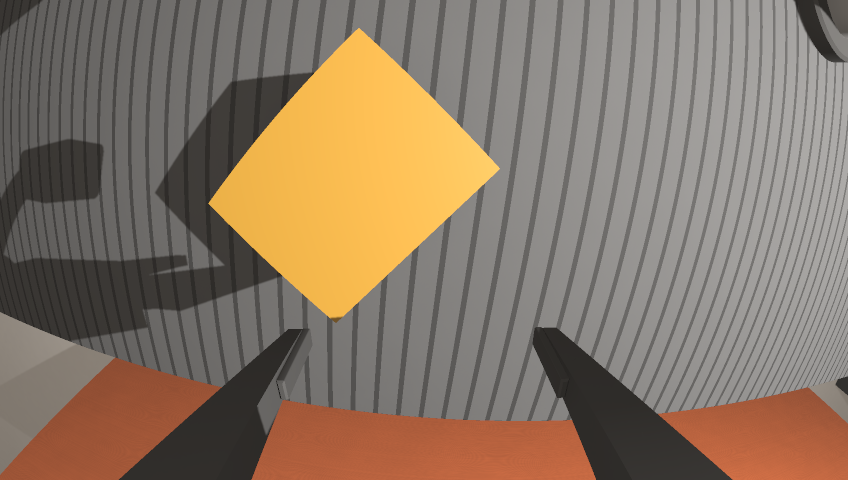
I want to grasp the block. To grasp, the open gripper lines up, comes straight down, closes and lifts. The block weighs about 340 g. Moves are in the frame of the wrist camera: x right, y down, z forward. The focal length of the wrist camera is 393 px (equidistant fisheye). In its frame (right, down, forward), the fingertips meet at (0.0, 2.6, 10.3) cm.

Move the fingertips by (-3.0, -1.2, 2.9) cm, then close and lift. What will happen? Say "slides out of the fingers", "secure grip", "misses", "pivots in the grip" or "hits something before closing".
slides out of the fingers

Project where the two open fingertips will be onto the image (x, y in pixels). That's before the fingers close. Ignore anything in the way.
(254, 281) and (423, 283)

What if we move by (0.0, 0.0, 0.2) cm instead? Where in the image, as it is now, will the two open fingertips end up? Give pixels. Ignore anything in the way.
(314, 334) and (530, 333)

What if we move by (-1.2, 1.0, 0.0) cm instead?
(274, 367) and (489, 371)
